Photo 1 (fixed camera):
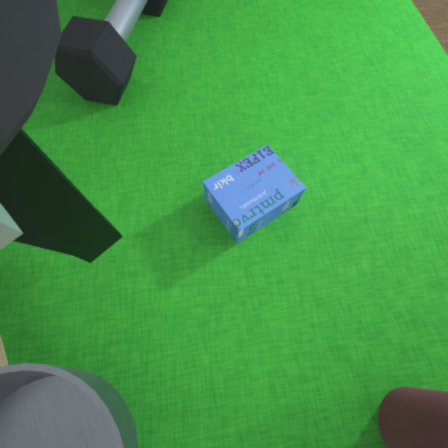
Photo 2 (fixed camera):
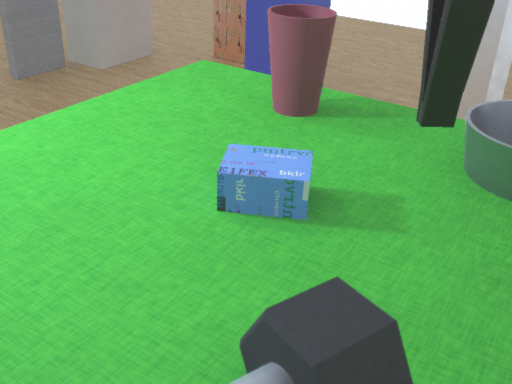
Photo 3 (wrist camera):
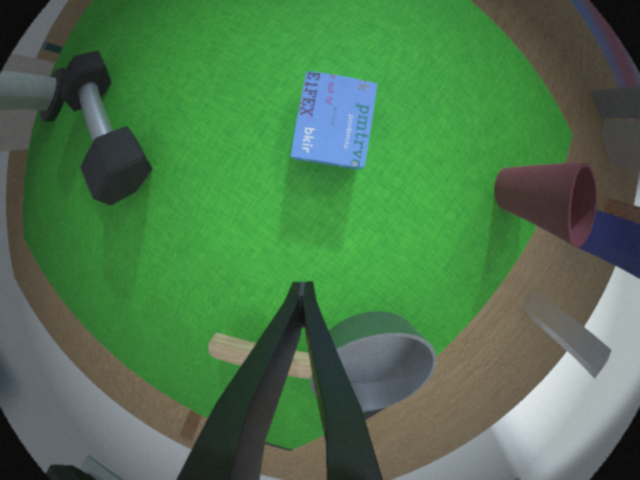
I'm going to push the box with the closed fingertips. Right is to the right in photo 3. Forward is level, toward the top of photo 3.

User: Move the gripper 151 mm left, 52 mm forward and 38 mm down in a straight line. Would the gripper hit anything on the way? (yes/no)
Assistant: no
